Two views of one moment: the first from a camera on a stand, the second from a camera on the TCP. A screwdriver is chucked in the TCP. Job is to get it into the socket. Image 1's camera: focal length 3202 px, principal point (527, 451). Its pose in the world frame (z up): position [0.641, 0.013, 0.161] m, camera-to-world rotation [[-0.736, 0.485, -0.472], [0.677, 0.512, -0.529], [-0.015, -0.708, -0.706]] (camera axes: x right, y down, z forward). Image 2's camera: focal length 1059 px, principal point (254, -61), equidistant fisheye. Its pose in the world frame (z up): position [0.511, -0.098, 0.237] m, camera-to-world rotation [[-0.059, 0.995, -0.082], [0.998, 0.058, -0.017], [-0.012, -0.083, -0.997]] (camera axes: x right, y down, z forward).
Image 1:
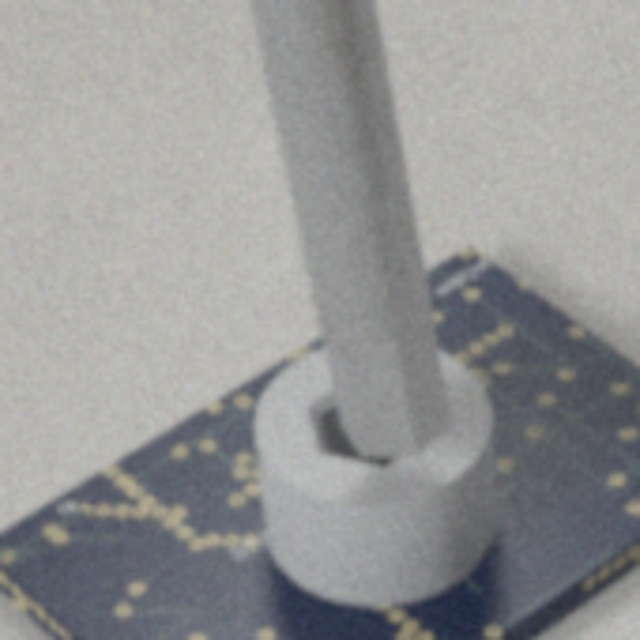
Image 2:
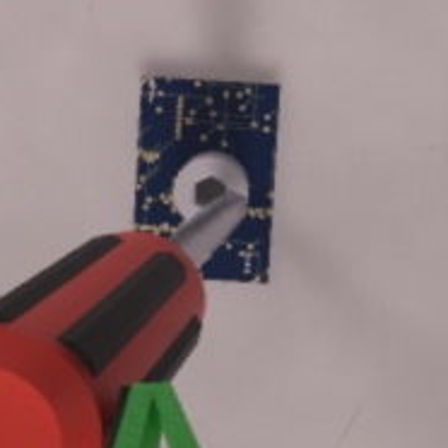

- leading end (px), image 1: (397, 430)
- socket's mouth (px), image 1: (373, 419)
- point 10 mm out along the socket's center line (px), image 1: (365, 307)
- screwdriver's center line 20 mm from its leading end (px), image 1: (347, 176)
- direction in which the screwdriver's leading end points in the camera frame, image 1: [0.13, 0.76, 0.63]
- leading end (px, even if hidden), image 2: (231, 205)
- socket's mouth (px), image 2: (210, 193)
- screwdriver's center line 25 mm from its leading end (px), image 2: (208, 229)
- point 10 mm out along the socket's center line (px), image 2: (208, 201)
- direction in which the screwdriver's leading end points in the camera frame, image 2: [0.16, 0.07, 0.99]
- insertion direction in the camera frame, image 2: [0.01, 0.08, 1.00]
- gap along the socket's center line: 4 mm
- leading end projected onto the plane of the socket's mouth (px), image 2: (232, 202)
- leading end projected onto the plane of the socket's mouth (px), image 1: (400, 469)

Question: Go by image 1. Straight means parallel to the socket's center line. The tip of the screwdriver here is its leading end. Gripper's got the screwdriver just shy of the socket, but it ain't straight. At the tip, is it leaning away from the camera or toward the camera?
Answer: Toward

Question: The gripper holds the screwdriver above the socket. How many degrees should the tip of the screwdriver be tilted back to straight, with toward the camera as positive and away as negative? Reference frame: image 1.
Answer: -6°

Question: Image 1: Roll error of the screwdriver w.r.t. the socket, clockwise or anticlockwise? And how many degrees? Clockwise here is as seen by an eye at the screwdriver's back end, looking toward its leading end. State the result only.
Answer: 11 degrees anticlockwise

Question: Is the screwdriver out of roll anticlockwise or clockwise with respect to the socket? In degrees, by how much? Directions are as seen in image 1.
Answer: 11 degrees anticlockwise

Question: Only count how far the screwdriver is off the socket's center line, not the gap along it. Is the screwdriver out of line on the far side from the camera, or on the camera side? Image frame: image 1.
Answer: On the camera side, 5 mm.

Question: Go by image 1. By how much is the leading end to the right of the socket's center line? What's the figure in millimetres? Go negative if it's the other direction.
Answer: 2

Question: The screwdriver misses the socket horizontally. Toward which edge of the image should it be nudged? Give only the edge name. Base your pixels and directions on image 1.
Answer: left

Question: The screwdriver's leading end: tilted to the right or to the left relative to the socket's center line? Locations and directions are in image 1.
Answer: right
